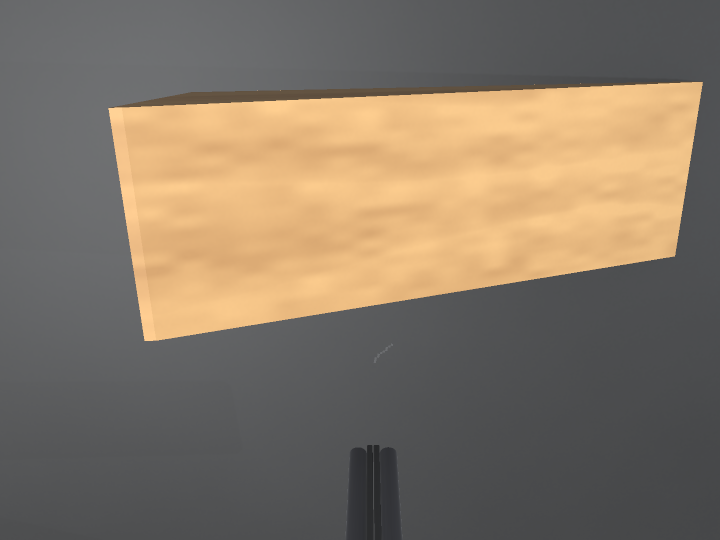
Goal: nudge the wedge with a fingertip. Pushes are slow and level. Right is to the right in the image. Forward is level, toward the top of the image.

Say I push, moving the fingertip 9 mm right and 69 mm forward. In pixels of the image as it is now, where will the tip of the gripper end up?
(426, 174)

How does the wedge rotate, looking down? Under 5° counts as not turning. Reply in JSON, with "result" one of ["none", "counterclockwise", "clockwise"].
{"result": "counterclockwise"}
